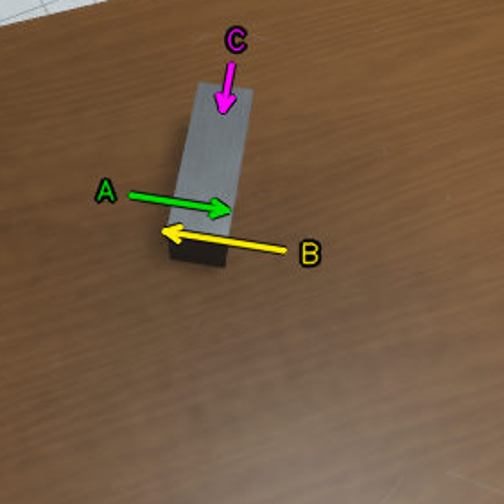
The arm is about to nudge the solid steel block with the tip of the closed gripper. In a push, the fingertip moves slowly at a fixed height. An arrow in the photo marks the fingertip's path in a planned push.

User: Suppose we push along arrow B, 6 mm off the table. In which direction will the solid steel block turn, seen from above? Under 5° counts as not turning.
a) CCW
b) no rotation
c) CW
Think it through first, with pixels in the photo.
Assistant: The push goes from (284, 250) to (165, 231).
In the photo, it goes mostly left.
The center of mass is at (211, 173). Projected to the push's height, it's at (211, 184).
The push's line passes below the center of mass.
Pushing left, below the center of mass, turns it clockwise.
Answer: c
